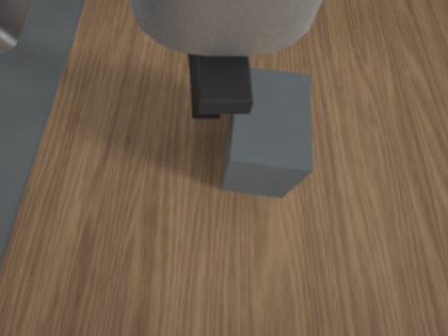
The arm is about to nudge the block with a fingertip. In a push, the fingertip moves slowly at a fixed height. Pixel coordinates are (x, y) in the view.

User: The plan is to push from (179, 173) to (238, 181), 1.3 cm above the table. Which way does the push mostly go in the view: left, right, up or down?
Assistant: right

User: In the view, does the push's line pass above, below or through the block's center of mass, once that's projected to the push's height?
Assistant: Below it

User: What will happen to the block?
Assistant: It slides, and turns counterclockwise by about 25° (seen from above).
